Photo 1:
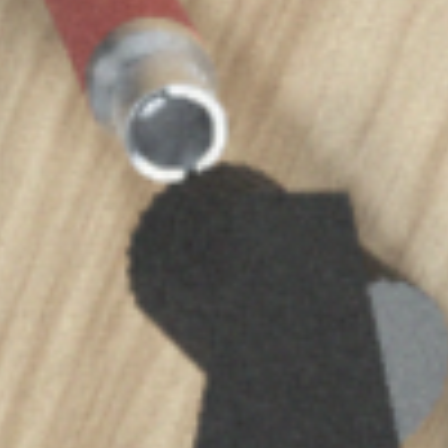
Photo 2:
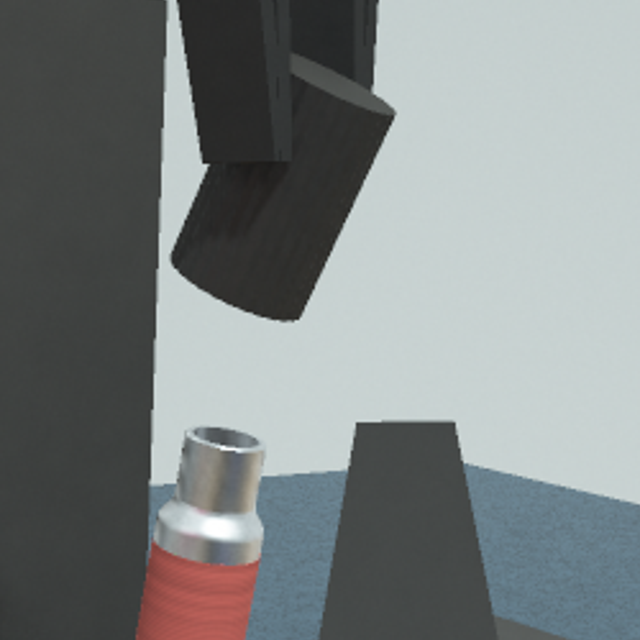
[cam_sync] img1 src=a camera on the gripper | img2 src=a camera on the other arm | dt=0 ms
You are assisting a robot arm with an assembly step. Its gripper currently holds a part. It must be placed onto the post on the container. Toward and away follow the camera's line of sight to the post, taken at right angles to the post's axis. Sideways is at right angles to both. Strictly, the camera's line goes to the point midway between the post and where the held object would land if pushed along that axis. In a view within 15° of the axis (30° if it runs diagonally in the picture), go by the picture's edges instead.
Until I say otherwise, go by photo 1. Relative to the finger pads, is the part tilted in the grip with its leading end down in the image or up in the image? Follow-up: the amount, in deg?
Can't tell exactly from this view: probably between 29° up and 20° down. A closer look or another angle would help.
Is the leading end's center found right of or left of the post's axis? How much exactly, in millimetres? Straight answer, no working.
left, 2.0 mm
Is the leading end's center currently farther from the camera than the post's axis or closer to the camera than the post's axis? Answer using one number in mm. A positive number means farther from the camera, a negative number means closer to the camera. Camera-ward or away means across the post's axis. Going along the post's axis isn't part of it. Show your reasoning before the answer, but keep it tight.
Photo 1: leading end at [210, 249], post at [175, 134]
Photo 2: leading end at [236, 286], post at [226, 437]
Let g be the gap along the axis, d the offset away from photo 1's camera, and s the offset to the right in photo 1
s ≈ -2.0 mm
In photo 1 it looks 11.8 mm out along the axis: 0.44 g + 0.9 d + 0.01 s = 11.8
In photo 2 it looks 20.0 mm out along the axis: 0.97 g - 0.25 d - 0.02 s = 20.0
Solving: g = 21.3 mm, d = 2.7 mm
=> 2.7
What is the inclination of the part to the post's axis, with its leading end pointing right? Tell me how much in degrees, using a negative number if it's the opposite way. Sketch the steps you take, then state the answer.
Leading end at [210, 249]
10 mm back along its center line: [257, 289]
If it were straight, that would be at [232, 295]
The difference has a component of 25.7 px right
At about 10.36 px/mm, that's 25.7 / 10.36 = 2.5 mm
Its back end leans asin(2.5 / 10) = 14° that way, so its leading end points left
=> -14
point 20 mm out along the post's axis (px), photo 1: [214, 212]
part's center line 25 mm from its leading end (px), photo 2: [313, 112]
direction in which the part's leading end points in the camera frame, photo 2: [-0.43, 0.82, 0.37]
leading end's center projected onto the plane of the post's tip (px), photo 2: [209, 439]
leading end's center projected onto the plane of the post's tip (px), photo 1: [169, 163]
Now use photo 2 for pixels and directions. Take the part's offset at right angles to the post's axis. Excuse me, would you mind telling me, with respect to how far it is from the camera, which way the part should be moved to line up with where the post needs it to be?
Farther from the camera
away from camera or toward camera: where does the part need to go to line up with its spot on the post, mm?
away from camera, 2.6 mm
